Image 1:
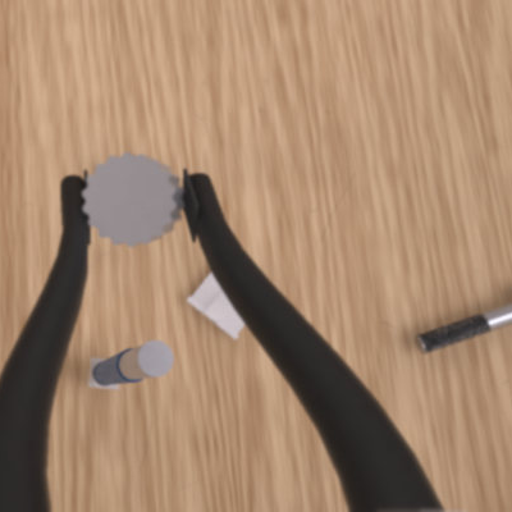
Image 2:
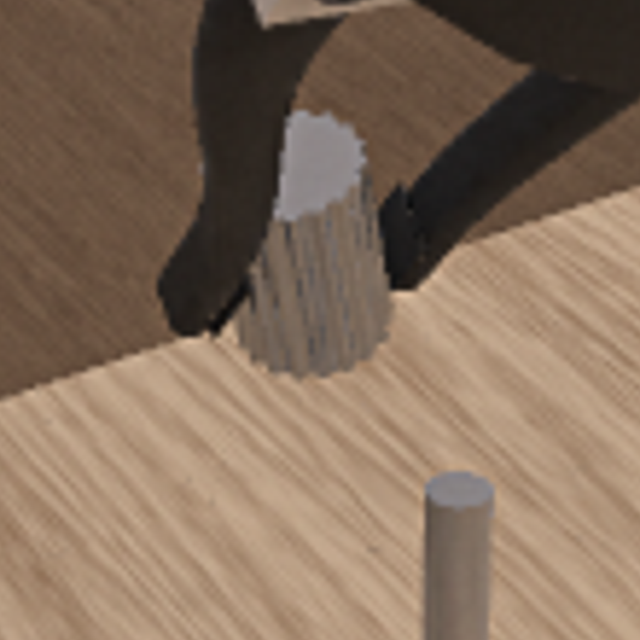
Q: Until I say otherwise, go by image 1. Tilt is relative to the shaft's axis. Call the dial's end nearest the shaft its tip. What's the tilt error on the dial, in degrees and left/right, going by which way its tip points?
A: 14° right
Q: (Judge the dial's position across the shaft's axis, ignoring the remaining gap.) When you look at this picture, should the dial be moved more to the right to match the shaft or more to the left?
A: right
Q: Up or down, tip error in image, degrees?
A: Up 12°
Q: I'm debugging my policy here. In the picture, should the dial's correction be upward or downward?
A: Downward
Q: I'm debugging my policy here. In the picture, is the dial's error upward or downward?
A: Upward
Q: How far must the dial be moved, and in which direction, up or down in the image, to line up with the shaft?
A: 31.6 mm down
